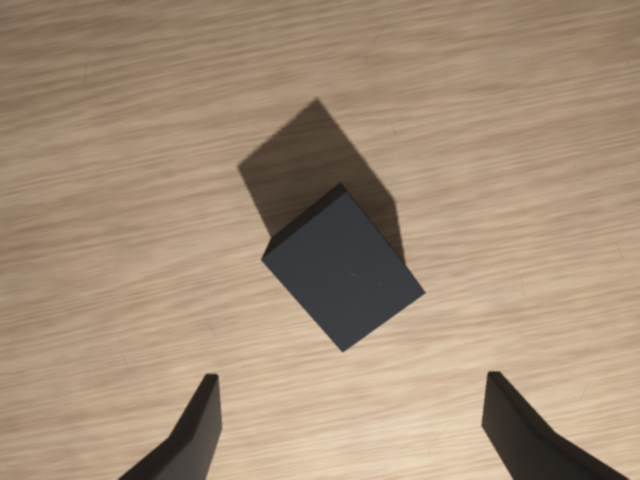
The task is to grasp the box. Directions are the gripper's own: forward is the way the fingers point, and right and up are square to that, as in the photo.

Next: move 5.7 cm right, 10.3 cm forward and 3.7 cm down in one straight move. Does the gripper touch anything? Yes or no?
Yes

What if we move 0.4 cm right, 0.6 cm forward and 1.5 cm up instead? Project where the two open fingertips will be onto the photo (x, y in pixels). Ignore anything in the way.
(235, 346) and (494, 343)

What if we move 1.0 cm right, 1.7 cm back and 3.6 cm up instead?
(236, 319) and (569, 316)

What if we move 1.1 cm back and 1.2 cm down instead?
(214, 463) and (495, 460)

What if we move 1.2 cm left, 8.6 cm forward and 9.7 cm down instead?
(245, 451) and (384, 450)
